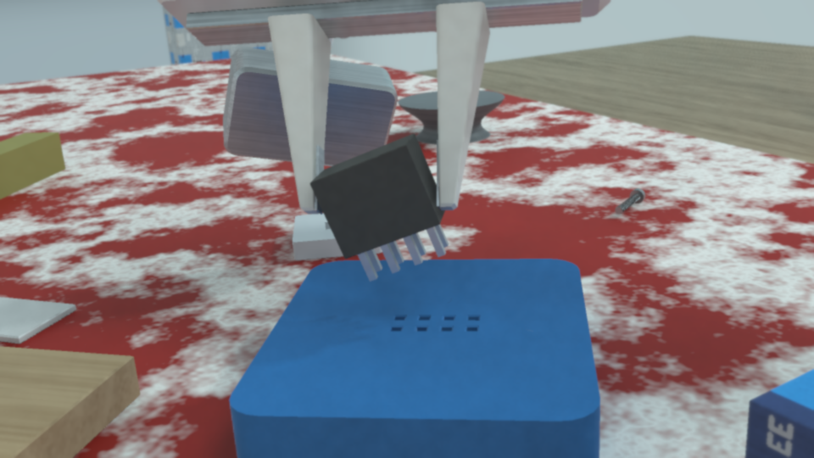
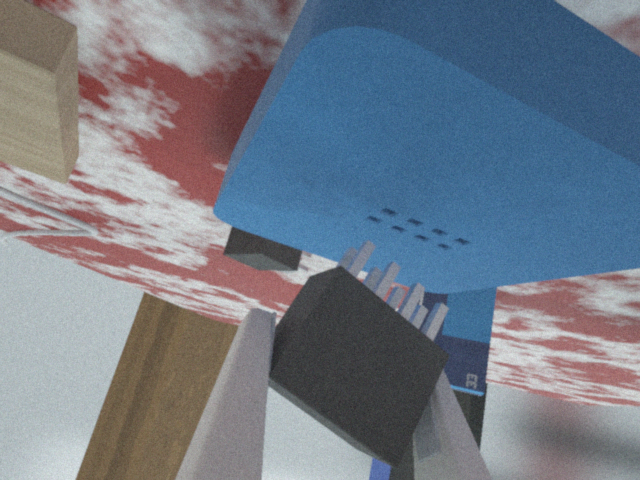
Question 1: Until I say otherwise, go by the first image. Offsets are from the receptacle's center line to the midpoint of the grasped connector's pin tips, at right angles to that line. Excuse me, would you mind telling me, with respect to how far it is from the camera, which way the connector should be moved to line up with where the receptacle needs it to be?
Nearer the camera
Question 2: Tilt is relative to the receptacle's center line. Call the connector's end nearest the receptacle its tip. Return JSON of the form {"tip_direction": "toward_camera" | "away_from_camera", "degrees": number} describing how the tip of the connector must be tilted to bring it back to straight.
{"tip_direction": "away_from_camera", "degrees": 4}
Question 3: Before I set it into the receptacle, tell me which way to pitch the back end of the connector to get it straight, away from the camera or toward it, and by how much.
Toward the camera by 4°
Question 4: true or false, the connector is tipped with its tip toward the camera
true
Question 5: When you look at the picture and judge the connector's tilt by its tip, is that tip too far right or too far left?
The tip is too far right.
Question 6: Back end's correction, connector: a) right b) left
a
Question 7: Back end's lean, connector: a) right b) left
b
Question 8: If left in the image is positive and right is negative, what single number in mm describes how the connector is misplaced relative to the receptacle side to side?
+7.1 mm
